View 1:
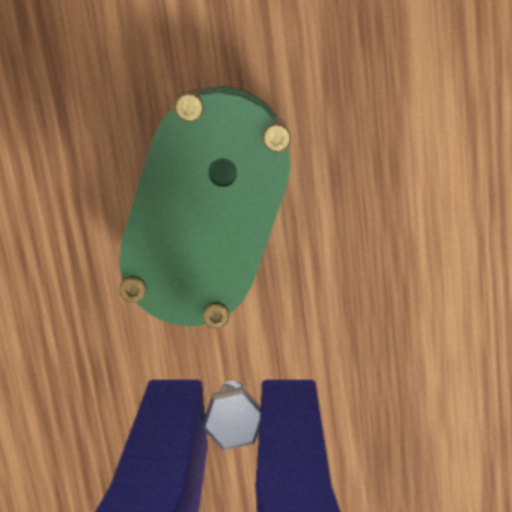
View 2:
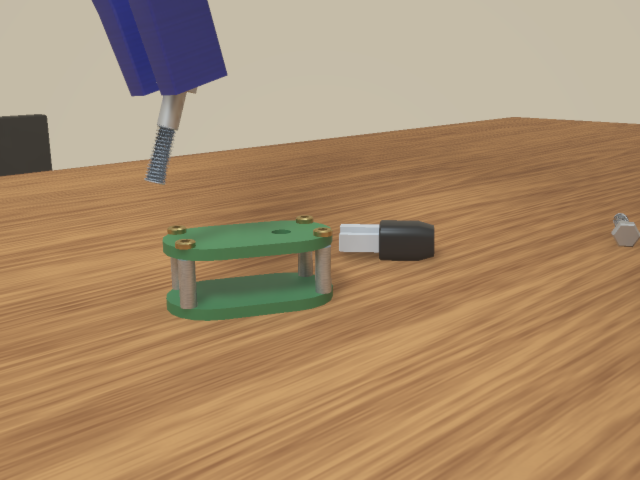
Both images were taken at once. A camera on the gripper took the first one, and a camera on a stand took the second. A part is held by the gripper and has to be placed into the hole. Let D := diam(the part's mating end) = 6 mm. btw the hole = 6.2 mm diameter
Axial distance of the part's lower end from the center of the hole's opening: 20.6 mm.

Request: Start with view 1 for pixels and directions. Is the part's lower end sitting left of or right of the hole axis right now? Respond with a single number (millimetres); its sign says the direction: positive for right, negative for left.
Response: 8.5
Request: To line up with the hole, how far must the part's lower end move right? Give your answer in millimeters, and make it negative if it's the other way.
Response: -8.5
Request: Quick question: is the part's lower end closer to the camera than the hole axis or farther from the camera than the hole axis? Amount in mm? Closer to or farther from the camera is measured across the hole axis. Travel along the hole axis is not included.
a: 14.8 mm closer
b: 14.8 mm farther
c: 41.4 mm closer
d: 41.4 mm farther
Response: d
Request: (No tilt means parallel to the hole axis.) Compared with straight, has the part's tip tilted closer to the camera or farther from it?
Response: Farther from the camera.
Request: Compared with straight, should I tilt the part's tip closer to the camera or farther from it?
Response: Closer to the camera.
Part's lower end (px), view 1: (232, 394)
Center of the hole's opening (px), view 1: (222, 172)
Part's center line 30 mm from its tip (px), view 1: (233, 420)
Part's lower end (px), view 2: (154, 182)
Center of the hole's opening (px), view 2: (281, 231)
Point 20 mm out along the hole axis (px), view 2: (279, 168)
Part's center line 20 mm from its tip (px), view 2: (171, 110)
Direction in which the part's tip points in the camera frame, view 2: [-0.25, 0.96, 0.09]
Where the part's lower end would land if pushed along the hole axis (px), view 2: (159, 255)
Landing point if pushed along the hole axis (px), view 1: (235, 355)
